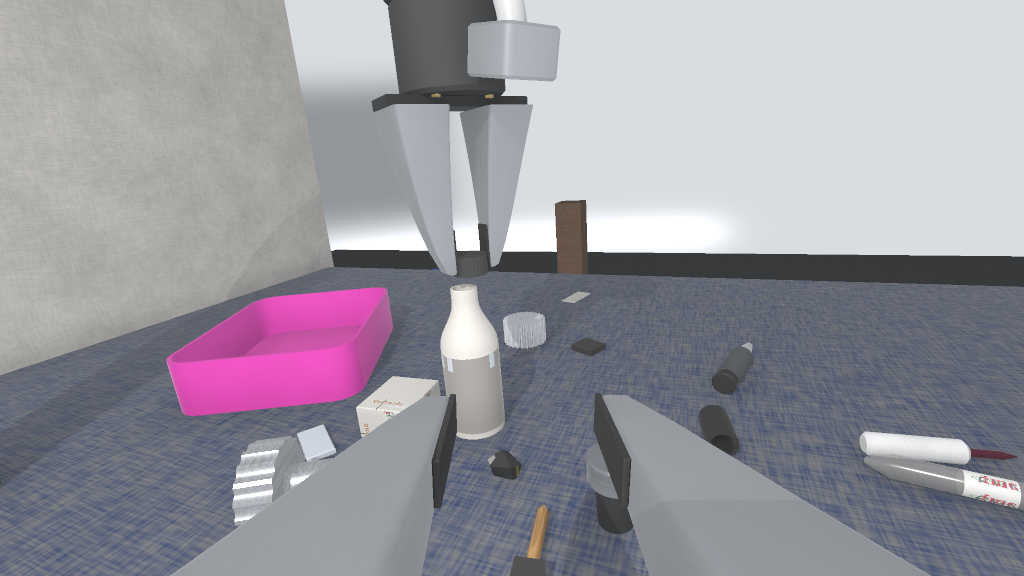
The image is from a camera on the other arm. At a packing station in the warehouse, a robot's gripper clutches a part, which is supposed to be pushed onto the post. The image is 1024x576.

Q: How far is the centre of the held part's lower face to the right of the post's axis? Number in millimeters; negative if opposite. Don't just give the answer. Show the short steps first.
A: Lower end at (471, 273), post at (463, 287)
Gap along the axis ≈ 8.1 mm
Pushed straight on, it lands at (472, 285)
Its miss has a component of 9.1 px to the right
Scale that way ≈ 1.55 px/mm
Offset = 9.1 / 1.55 = 5.9 mm
=> +5.9
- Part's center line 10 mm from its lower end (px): (469, 258)
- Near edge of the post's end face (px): (463, 291)
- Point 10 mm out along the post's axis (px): (461, 272)
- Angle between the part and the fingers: 1 deg
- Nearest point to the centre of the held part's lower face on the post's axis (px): (462, 275)
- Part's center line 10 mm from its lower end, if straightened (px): (469, 258)
